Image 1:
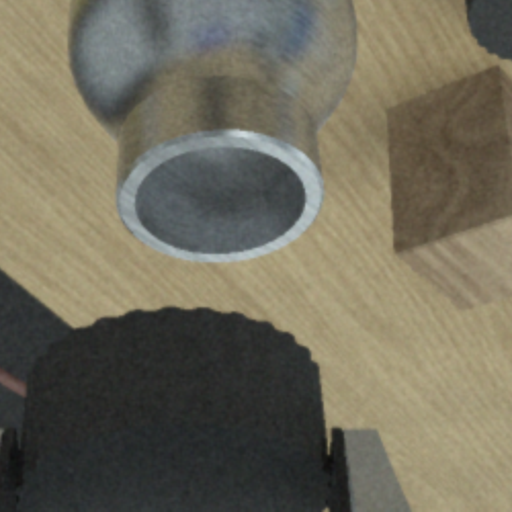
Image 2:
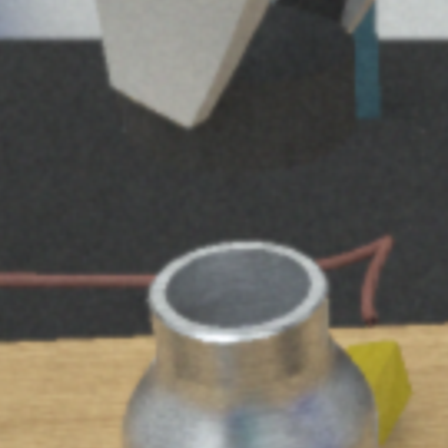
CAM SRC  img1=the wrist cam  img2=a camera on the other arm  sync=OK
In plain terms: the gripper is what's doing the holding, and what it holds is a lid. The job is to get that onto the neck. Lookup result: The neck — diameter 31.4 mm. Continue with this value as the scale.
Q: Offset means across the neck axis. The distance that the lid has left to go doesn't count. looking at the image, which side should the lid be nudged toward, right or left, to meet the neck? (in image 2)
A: left
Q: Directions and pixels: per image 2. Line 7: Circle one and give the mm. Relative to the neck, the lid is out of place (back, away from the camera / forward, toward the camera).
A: Back, away from the camera, 6.3 mm
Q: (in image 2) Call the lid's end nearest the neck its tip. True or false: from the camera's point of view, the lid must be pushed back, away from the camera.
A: False
